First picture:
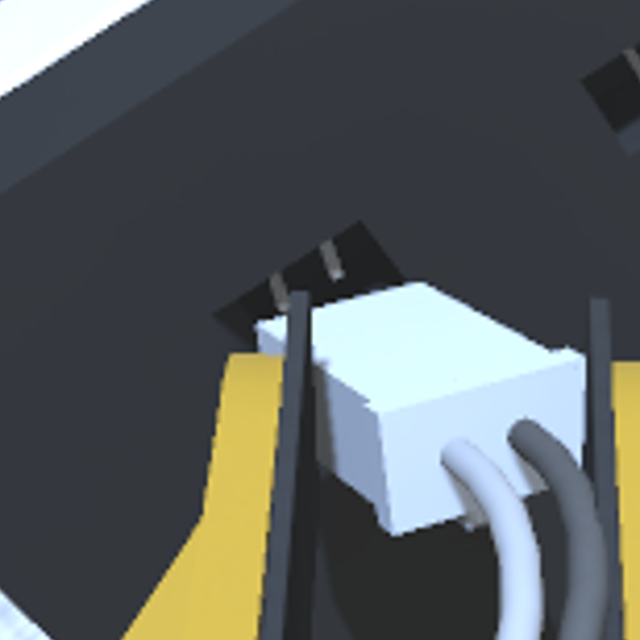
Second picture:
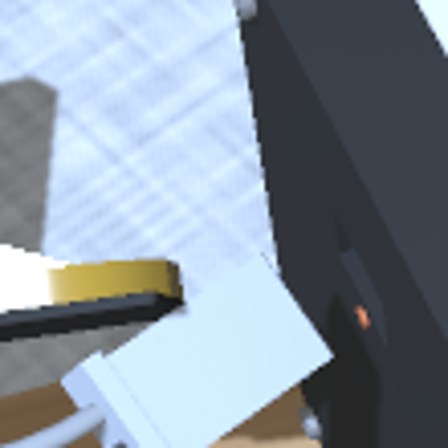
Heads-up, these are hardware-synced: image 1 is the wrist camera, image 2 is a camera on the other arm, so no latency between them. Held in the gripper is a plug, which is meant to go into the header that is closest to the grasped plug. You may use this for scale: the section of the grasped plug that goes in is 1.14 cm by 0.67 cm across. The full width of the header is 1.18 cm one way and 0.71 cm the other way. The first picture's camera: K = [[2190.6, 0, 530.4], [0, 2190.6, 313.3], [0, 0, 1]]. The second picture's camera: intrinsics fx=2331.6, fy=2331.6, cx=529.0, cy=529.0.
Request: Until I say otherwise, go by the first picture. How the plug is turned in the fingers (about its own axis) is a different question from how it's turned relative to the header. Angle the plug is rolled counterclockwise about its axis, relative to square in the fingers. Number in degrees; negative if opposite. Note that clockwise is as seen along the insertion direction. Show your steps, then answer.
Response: Across its tip, its midline runs from [337, 301] to [350, 399]
Square in the fingers, that would run from [344, 300] to [343, 401]
So it's rolled about 8° counterclockwise
=> 8
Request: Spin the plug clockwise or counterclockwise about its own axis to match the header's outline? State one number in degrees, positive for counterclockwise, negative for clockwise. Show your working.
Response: Across its tip, its midline runs from [337, 301] to [350, 399]
Matched to the header, that would run from [314, 313] to [373, 387]
So it's rolled about 30° clockwise
=> 30
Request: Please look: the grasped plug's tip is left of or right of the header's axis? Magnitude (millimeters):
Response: 0.9 mm right
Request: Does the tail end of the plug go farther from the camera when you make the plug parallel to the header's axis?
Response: yes
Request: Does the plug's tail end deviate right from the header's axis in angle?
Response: yes
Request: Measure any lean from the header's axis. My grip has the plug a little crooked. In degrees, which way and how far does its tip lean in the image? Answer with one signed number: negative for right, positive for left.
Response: 17°
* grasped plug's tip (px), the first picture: [344, 350]
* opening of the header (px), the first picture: [314, 302]
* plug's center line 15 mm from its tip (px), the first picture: [447, 417]
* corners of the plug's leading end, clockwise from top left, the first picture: [253, 322], [418, 280], [430, 378], [268, 422]
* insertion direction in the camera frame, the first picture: [-0.25, -0.54, 0.80]
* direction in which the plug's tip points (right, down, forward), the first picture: [-0.47, -0.24, 0.85]
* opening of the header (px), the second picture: [360, 278]
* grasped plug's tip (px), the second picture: [287, 312]
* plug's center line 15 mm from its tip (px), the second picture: [161, 399]
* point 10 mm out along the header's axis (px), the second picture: [260, 315]
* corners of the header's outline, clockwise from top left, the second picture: [333, 209], [382, 304], [386, 347], [339, 253]
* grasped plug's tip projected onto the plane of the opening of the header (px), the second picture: [364, 283]
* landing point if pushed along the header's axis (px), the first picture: [323, 286]
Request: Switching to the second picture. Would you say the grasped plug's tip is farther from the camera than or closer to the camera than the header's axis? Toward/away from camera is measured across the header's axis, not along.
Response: closer
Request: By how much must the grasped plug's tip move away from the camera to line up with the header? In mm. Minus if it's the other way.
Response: 1.2
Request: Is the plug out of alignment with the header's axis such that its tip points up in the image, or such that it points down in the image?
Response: up
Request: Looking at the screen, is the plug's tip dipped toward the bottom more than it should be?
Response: No
